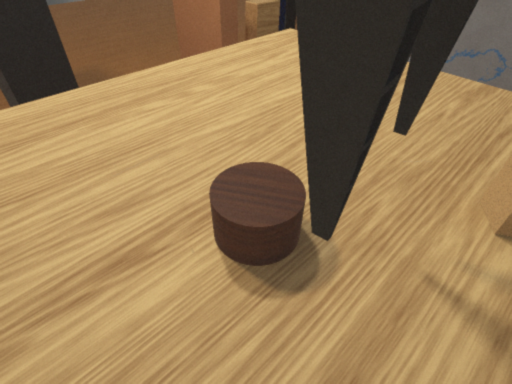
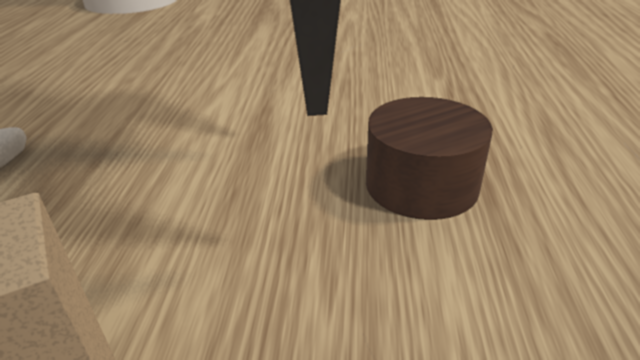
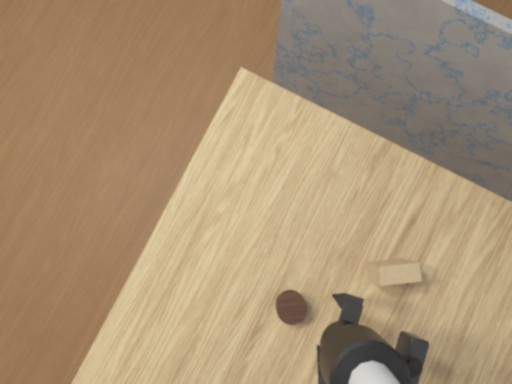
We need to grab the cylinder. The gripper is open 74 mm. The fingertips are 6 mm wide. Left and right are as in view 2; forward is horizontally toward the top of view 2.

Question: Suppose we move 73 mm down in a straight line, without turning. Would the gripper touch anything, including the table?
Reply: Yes.
